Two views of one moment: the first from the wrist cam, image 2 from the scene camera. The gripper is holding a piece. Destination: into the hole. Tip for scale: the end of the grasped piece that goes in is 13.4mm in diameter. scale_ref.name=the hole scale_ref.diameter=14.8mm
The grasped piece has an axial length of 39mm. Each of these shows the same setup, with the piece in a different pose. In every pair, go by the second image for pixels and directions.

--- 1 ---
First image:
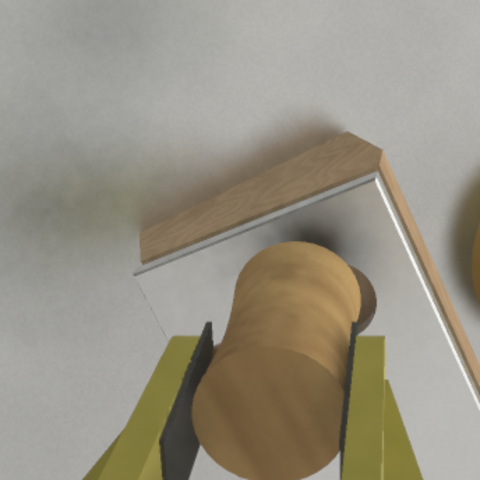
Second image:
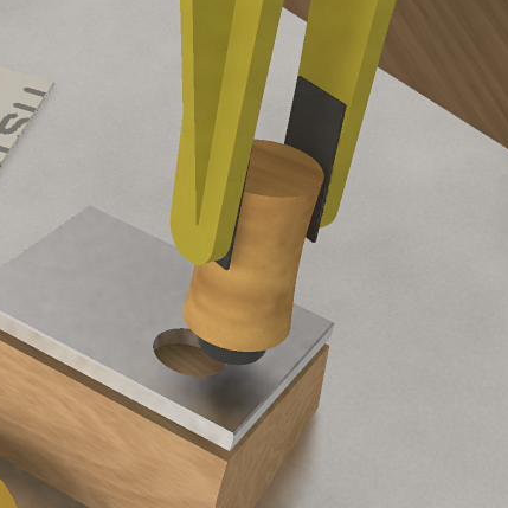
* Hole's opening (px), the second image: x=190, y=351
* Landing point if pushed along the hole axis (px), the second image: x=226, y=361
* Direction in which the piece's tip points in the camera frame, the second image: [-0.12, 0.84, 0.52]

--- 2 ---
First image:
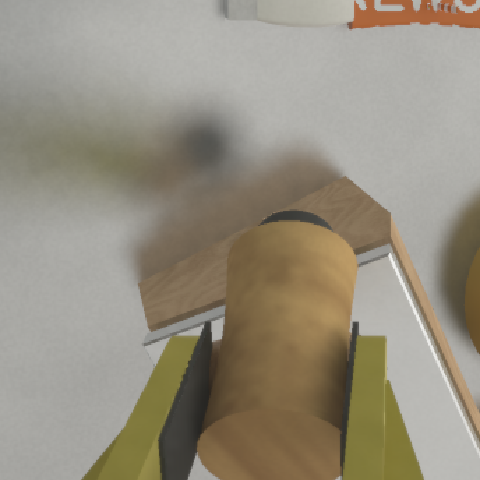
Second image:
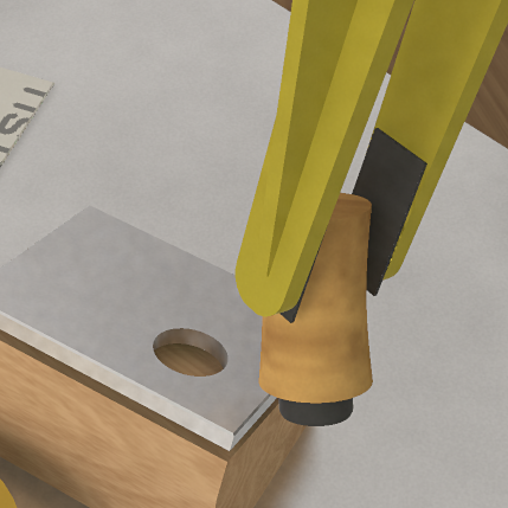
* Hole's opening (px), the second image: x=190, y=351
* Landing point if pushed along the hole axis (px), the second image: x=311, y=425
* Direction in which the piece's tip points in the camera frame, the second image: [0.05, 0.96, 0.26]
